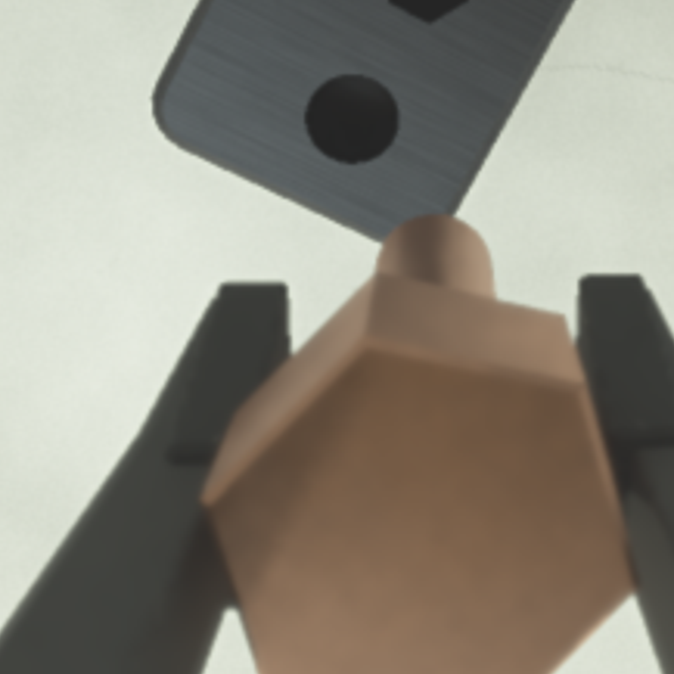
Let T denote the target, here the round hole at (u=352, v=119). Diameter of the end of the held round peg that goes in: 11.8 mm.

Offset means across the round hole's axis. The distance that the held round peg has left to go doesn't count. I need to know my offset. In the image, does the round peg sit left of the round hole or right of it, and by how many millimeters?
Right of it, 12 mm

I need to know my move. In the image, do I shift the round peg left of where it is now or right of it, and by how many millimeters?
Left of it, 12 mm

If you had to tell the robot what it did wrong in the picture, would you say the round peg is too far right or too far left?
I'd say it's too far right.

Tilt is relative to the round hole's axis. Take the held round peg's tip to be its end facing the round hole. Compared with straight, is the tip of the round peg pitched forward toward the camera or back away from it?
The tip is pitched back away from the camera.

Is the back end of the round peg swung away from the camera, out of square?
No

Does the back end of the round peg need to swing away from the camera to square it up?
Yes
